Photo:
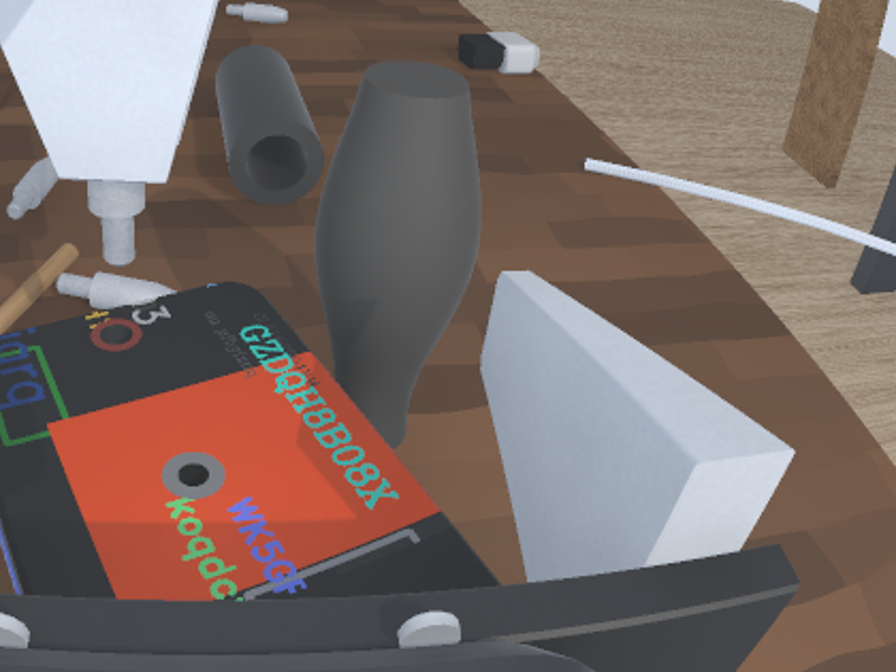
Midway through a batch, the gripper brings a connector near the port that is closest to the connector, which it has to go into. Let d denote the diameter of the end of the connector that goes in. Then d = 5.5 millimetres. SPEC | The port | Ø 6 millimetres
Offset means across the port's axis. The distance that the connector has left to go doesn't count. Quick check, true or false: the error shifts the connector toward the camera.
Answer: False

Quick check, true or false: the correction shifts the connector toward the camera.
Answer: True

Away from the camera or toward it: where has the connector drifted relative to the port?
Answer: Away from it

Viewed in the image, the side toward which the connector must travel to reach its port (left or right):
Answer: Left
